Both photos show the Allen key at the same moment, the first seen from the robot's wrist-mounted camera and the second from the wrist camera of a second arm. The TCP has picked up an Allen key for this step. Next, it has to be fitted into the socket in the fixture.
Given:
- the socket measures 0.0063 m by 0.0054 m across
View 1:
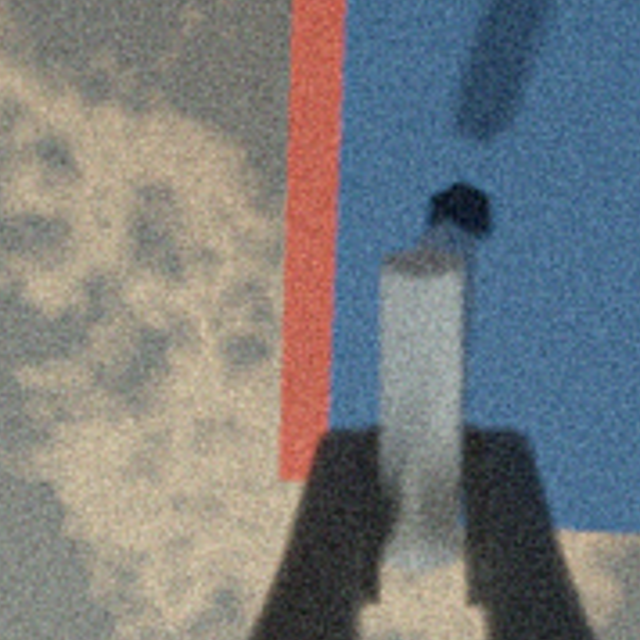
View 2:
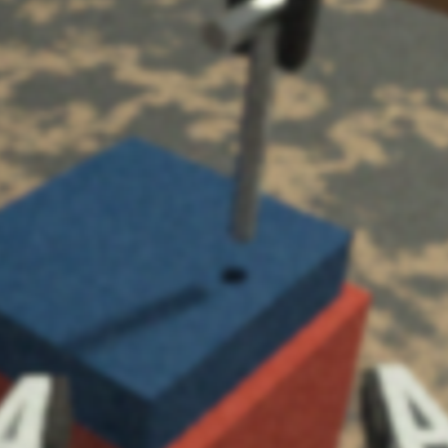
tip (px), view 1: (447, 251)
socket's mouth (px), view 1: (461, 214)
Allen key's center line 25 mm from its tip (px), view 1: (435, 367)
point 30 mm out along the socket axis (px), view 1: (466, 356)
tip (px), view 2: (240, 236)
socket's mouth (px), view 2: (231, 274)
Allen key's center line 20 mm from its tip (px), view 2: (252, 150)
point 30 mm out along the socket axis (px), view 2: (245, 145)
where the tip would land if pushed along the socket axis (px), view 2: (235, 278)
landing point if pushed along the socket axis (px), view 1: (446, 207)
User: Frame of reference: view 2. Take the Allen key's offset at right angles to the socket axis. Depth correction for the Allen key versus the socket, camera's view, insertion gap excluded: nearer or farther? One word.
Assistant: farther
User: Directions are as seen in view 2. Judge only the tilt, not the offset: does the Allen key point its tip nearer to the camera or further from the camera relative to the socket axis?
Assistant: further
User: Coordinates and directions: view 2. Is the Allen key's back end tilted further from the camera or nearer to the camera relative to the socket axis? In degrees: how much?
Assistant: 3° nearer
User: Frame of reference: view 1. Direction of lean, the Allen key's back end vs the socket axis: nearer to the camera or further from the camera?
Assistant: nearer
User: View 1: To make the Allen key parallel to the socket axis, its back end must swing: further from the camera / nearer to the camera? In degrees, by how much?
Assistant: 2° further
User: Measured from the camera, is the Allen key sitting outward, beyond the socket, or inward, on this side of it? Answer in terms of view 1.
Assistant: Inward
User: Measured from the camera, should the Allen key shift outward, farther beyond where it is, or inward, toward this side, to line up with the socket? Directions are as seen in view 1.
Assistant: Outward
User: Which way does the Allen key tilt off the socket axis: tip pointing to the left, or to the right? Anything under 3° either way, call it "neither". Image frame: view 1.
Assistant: neither
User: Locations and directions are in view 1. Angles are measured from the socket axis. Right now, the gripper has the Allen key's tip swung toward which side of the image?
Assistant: Right
